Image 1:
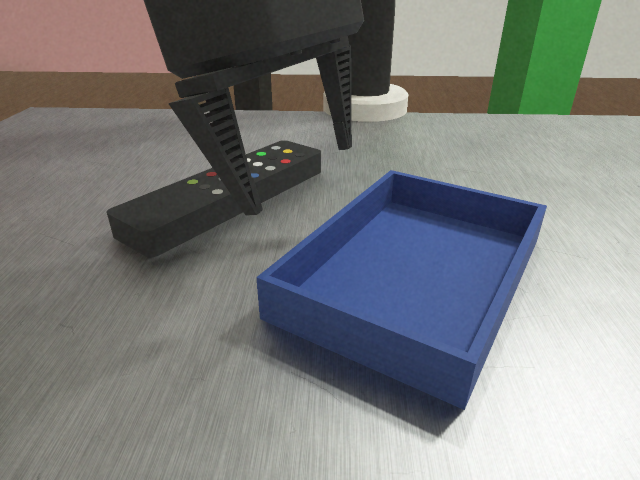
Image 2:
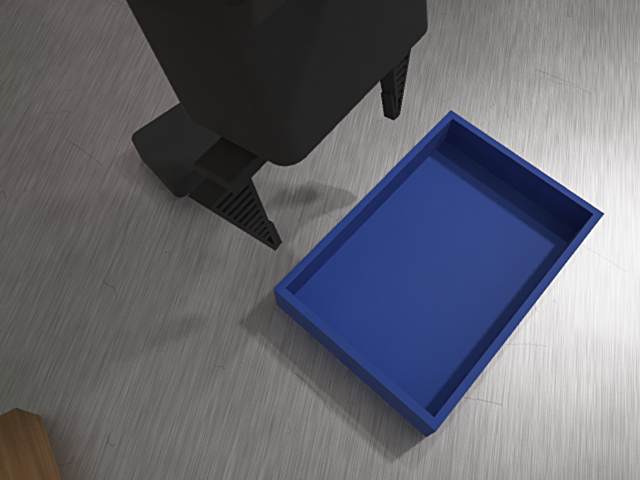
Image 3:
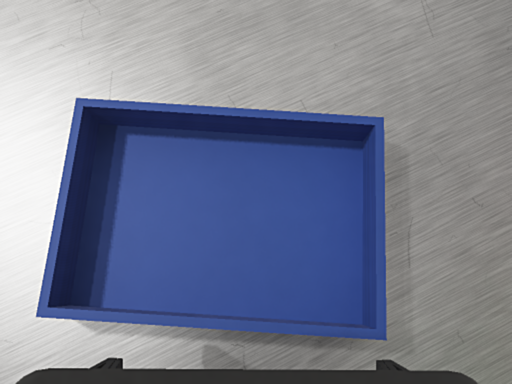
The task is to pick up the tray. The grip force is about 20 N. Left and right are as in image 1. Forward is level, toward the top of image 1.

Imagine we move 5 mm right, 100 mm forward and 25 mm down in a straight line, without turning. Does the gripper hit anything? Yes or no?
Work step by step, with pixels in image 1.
Path of the gripper's tip: (306, 176) to (317, 151)
Height above the table: 49 mm to 24 mm
Nothing is in the way.
Answer: No
